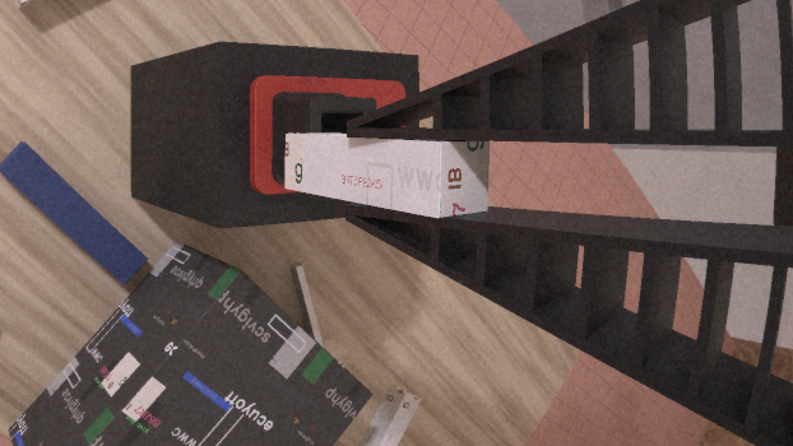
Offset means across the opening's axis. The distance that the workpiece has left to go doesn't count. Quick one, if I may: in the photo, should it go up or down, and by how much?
Up, 6.9 mm
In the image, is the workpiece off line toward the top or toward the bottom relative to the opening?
Toward the bottom
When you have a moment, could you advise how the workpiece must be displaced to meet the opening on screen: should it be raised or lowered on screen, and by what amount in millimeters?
Raised, 6.9 mm
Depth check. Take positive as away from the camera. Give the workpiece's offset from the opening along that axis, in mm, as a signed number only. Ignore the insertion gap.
-19.4
